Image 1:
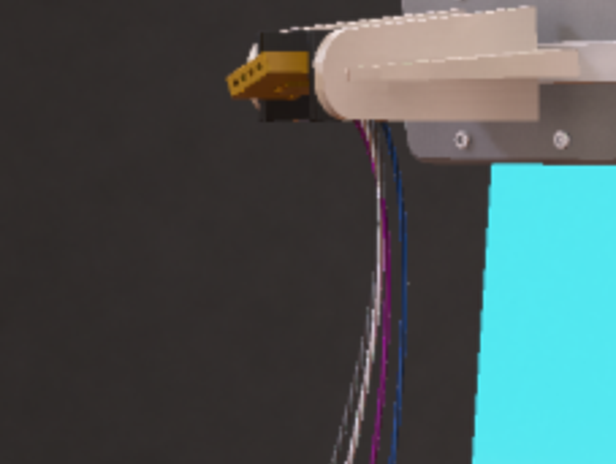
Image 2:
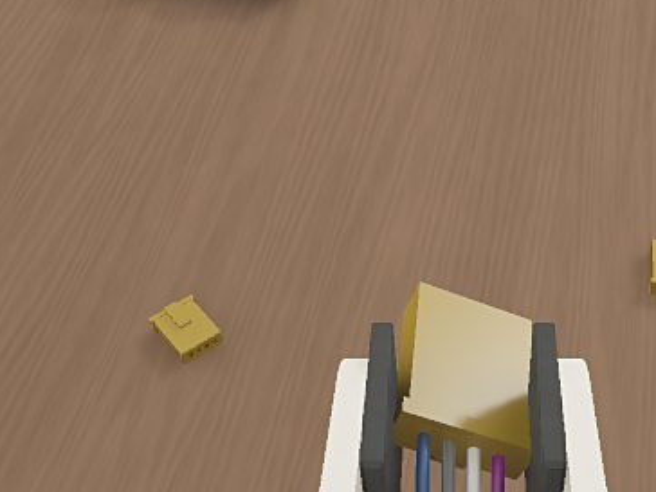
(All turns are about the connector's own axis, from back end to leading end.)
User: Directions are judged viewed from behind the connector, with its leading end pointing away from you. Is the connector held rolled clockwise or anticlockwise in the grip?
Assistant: clockwise

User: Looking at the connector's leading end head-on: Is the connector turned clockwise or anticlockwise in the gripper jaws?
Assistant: anticlockwise

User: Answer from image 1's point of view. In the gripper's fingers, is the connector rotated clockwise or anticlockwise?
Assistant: anticlockwise

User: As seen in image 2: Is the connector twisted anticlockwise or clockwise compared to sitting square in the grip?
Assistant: clockwise
